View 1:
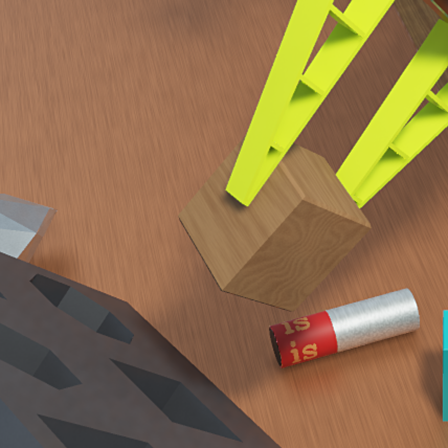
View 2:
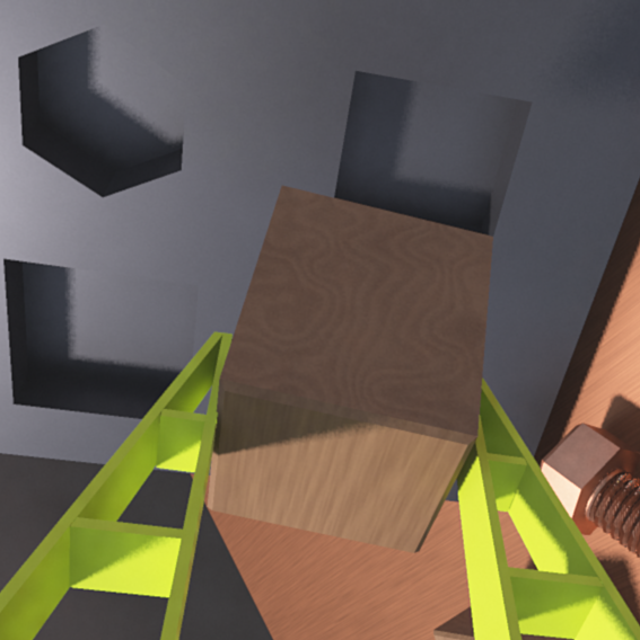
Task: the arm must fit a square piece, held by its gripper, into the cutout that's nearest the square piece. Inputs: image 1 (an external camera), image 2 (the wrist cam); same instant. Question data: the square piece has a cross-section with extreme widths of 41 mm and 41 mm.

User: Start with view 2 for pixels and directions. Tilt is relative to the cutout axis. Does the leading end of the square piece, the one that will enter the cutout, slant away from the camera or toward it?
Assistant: toward

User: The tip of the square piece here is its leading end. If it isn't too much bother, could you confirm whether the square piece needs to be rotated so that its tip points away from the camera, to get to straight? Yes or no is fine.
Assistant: Yes

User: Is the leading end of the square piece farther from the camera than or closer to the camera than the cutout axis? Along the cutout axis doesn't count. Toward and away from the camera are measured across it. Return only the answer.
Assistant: closer

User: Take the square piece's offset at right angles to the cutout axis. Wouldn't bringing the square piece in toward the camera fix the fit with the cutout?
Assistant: No

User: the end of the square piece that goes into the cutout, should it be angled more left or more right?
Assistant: left

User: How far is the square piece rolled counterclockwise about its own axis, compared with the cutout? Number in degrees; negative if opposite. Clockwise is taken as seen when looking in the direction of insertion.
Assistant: -1.5

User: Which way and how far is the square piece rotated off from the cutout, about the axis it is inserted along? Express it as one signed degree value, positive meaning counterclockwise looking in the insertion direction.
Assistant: -1.5°

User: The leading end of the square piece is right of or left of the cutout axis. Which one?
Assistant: left
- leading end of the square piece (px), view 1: (234, 266)
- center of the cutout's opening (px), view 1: (176, 400)
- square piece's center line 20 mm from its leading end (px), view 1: (266, 229)
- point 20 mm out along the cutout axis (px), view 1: (204, 360)
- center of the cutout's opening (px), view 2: (426, 169)
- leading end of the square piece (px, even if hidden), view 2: (369, 279)
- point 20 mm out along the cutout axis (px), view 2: (431, 203)
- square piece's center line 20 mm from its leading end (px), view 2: (354, 353)
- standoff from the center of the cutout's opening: 60 mm
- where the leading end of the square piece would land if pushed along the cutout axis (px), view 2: (366, 157)
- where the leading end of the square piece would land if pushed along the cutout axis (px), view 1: (150, 392)

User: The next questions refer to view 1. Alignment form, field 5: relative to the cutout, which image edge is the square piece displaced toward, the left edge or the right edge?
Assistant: Left edge

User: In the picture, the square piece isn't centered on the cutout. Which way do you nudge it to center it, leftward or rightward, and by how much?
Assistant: Rightward, 11 mm

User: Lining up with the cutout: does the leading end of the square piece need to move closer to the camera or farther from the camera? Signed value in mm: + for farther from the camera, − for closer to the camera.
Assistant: 12
